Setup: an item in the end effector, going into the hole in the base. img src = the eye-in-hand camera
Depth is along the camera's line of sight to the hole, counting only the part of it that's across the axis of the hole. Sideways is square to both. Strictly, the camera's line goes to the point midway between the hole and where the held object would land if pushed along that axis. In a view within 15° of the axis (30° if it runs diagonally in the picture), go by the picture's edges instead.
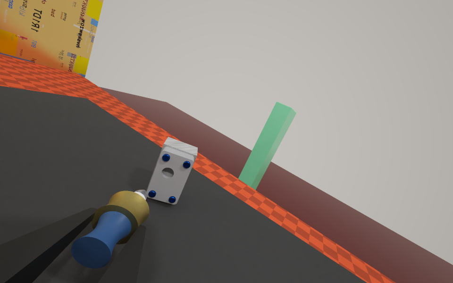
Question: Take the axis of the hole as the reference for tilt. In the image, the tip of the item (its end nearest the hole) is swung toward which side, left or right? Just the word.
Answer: right
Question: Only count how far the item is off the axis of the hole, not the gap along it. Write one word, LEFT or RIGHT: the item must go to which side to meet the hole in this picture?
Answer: RIGHT
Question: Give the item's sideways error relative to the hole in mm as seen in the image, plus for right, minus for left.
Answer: -11.3 mm
